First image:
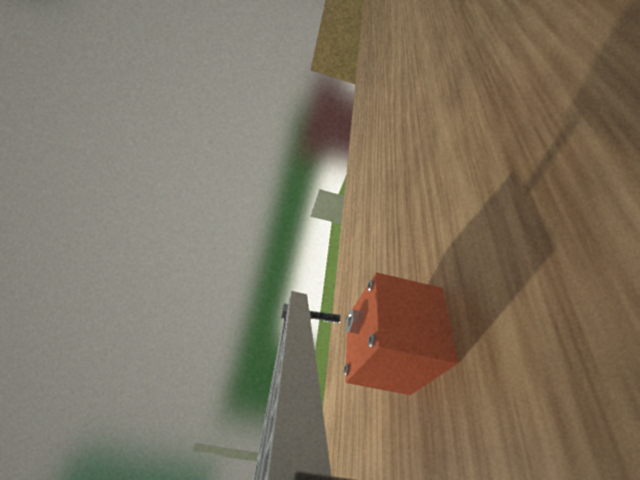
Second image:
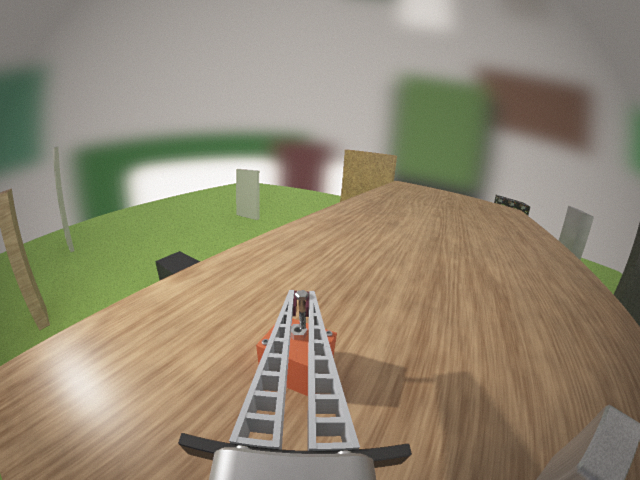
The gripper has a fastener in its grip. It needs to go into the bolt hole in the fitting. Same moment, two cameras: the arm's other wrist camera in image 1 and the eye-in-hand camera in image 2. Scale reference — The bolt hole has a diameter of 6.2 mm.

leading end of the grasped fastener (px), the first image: (339, 318)
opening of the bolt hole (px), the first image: (349, 320)
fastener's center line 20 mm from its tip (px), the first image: (303, 313)
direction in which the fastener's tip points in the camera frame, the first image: [0.98, 0.17, 0.13]
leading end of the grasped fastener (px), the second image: (302, 327)
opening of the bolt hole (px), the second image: (298, 329)
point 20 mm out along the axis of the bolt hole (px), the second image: (298, 309)
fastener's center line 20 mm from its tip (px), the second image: (302, 307)
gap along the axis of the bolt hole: 7.4 mm
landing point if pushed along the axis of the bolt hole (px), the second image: (302, 334)
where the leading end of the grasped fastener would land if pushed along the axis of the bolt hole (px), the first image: (352, 321)
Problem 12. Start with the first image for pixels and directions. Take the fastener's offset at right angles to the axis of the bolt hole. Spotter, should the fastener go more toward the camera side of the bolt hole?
No
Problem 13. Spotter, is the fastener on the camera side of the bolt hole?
Yes
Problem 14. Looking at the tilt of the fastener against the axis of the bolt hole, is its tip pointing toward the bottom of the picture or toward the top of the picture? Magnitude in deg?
4° up
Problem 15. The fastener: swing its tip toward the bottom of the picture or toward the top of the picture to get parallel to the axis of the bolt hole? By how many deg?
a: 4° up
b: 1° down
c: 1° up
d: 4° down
d
